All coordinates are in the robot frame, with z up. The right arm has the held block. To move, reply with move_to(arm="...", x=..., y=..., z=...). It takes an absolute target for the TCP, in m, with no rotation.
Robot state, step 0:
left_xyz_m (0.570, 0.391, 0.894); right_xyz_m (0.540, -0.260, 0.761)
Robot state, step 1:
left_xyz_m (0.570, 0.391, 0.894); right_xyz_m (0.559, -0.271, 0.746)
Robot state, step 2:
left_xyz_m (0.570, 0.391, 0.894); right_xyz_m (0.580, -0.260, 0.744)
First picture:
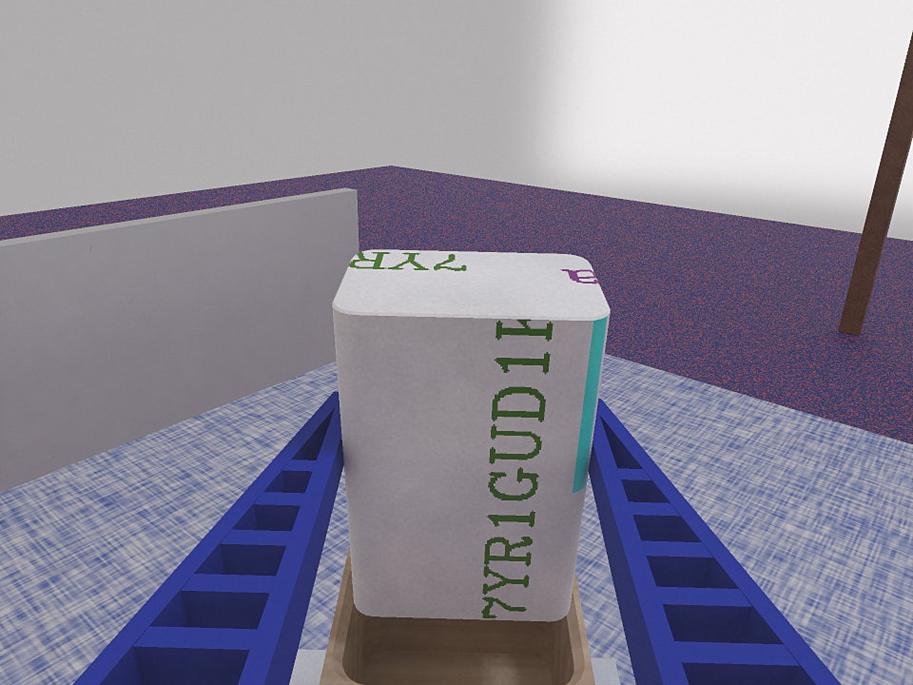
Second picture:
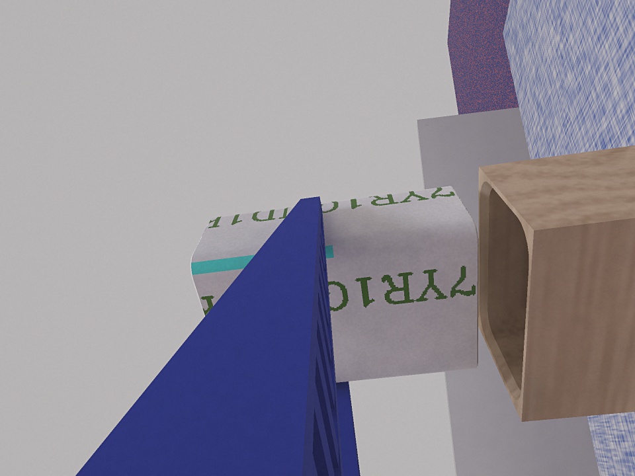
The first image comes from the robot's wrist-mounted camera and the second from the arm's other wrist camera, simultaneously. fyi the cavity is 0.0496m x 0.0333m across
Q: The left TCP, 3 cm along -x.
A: move_to(arm="left", x=0.540, y=0.391, z=0.894)
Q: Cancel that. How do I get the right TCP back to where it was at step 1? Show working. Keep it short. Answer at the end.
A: Now at (0.580, -0.260, 0.744)
Move by (-0.021, -0.011, 0.002)
x: 0.580 - 0.021 = 0.559
y: -0.260 - 0.011 = -0.271
z: 0.744 + 0.002 = 0.746
Answer: move_to(arm="right", x=0.559, y=-0.271, z=0.746)
